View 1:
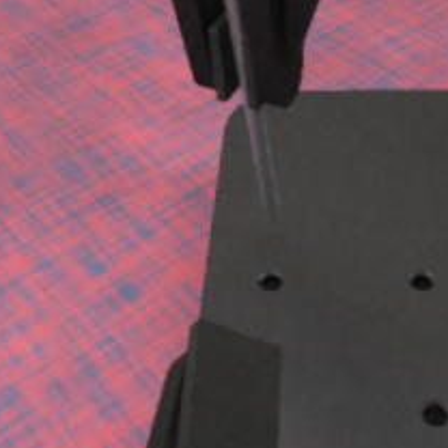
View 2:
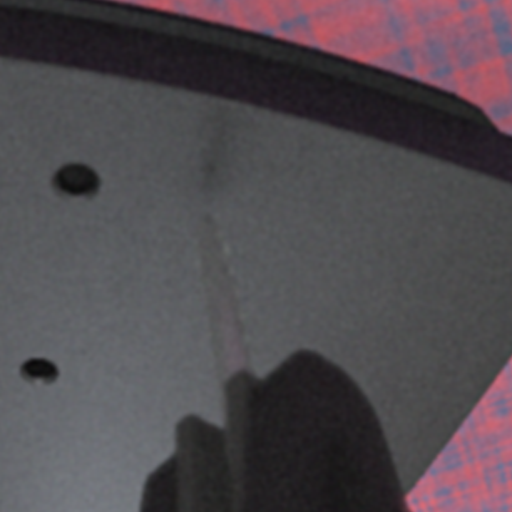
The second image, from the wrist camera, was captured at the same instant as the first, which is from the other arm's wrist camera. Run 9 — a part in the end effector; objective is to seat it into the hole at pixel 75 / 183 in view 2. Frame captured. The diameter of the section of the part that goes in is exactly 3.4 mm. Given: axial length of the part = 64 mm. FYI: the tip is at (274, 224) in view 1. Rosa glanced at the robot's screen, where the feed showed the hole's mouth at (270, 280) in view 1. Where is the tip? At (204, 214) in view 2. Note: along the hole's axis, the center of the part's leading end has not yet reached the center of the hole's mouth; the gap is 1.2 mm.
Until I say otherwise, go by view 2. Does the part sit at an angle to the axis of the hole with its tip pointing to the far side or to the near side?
far side

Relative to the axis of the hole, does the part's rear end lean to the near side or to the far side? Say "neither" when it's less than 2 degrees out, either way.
near side

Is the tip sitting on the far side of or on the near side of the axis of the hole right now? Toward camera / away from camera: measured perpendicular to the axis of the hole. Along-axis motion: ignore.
far side

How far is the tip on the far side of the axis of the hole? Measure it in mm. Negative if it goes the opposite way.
3.2

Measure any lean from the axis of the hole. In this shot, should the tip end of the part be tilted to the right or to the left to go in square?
It should be tilted to the right.

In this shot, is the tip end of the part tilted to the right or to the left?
It's tilted to the left.
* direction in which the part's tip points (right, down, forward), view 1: [0.09, 0.68, 0.73]
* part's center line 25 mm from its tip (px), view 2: (230, 351)
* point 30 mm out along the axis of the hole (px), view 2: (52, 366)
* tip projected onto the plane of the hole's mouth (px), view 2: (203, 208)
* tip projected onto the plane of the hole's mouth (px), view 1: (274, 228)
